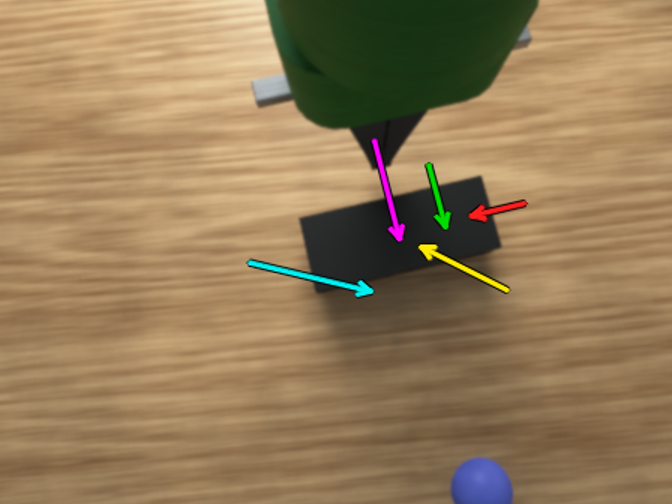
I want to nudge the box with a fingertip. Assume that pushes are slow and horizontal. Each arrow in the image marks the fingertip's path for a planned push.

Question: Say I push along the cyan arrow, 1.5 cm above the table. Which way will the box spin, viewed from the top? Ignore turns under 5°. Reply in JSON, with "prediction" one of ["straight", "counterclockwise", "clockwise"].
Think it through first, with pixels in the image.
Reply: The push goes from [250, 262] to [370, 291].
In the image, it goes mostly right.
The center of mass is at [397, 236].
The push's line passes below the center of mass.
Pushing right, below the center of mass, turns it counterclockwise.
Answer: {"prediction": "counterclockwise"}
